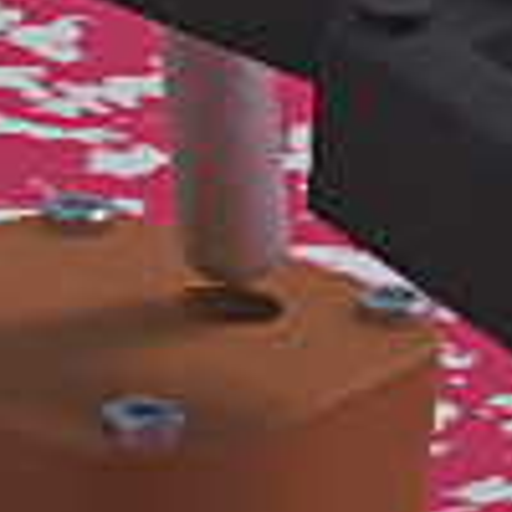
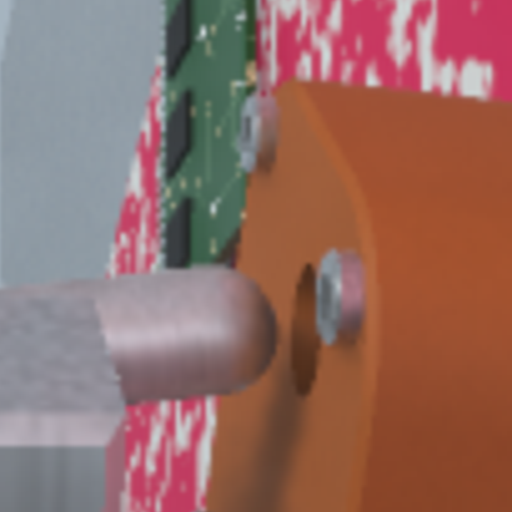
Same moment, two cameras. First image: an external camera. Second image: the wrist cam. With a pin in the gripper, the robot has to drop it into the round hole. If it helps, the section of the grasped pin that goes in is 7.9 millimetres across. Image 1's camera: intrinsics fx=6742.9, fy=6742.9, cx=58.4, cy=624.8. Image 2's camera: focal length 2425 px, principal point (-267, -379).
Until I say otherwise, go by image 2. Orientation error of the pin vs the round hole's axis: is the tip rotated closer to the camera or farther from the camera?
Closer

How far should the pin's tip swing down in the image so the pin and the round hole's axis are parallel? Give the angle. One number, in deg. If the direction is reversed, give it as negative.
12

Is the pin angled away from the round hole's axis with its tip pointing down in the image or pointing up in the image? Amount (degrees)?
12° up

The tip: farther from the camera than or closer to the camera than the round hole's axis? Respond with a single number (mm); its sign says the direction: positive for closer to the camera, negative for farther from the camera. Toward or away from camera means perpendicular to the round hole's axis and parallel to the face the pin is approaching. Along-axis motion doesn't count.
0.6
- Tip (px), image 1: (237, 278)
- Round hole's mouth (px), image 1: (226, 305)
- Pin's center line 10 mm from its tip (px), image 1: (225, 155)
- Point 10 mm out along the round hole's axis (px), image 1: (236, 172)
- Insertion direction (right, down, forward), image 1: [-0.06, 0.92, 0.39]
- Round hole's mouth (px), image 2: (305, 331)
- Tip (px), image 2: (276, 323)
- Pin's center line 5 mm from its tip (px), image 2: (197, 331)
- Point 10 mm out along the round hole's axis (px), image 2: (149, 313)
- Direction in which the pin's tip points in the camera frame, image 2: [0.99, -0.13, -0.08]
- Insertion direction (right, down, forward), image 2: [0.99, 0.11, -0.02]
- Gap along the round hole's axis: 2.0 mm
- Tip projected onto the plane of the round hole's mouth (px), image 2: (308, 327)
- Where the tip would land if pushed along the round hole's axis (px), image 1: (235, 305)

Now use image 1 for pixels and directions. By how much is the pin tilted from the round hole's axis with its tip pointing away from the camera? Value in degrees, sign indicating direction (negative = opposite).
11
